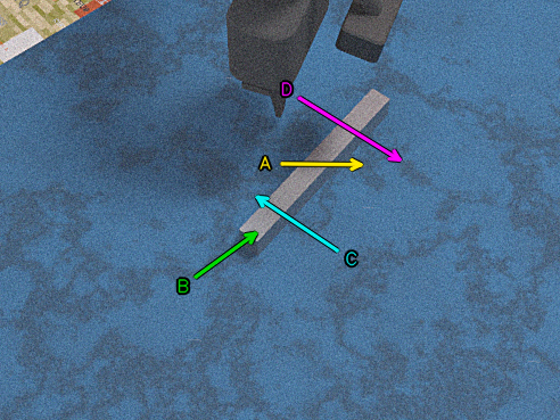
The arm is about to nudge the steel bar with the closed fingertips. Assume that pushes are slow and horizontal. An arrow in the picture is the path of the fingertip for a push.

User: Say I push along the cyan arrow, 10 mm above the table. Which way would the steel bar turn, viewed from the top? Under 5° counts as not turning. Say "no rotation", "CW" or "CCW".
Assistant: CW
